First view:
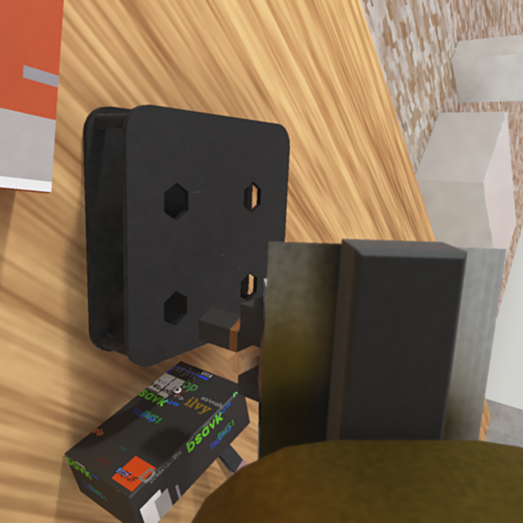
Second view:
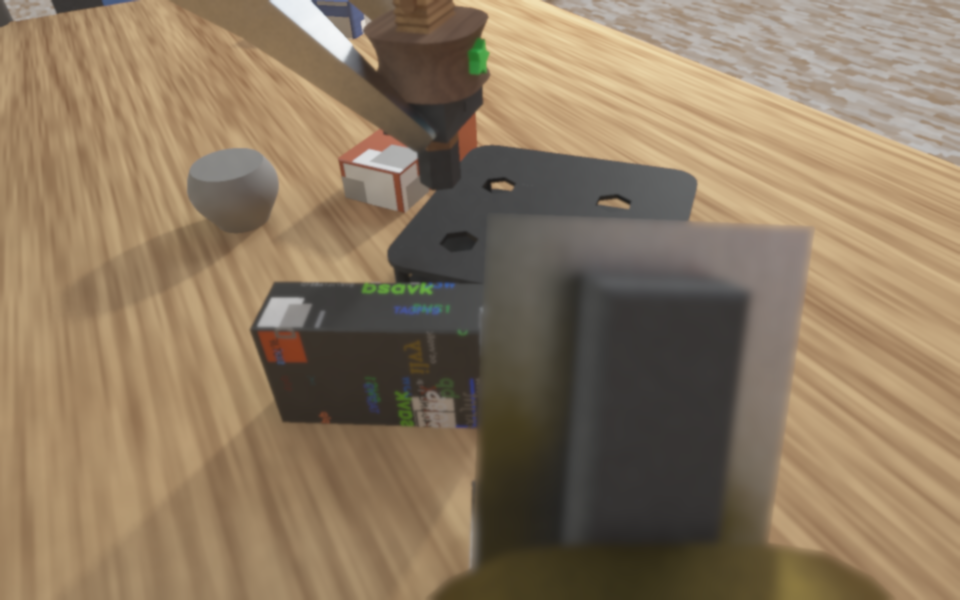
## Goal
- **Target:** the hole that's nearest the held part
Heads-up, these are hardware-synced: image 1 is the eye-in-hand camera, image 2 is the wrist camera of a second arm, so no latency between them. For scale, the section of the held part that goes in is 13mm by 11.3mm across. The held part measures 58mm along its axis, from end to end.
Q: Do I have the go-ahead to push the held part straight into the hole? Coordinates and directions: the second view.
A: Not yet. Move the held part 0.42 cm right and 0.22 cm towards the camera. Then guide it straight in.
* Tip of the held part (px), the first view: (210, 325)
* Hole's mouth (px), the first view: (175, 308)
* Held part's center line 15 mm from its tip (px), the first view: (245, 336)
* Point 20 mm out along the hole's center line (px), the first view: (216, 320)
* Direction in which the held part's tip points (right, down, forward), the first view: [-0.80, -0.15, 0.58]
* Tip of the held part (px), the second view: (440, 181)
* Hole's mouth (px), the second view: (458, 241)
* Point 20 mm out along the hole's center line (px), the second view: (455, 188)
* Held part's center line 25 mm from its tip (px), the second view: (433, 104)
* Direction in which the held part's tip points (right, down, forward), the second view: [0.04, 0.77, 0.63]
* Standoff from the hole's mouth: 2.16 cm
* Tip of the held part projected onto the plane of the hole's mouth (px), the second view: (445, 238)
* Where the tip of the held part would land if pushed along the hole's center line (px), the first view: (165, 310)
